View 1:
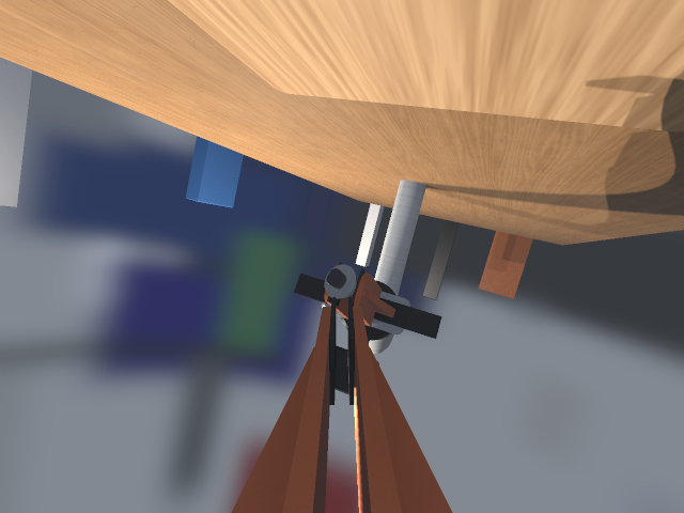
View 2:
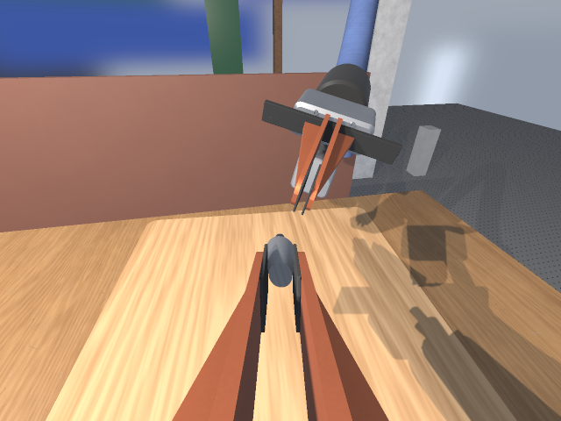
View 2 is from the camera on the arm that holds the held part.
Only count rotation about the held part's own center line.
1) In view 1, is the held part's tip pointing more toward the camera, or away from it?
Toward
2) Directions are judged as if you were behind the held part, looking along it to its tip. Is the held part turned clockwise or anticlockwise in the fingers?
Anticlockwise
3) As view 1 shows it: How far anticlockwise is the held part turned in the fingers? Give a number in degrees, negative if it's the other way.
-16
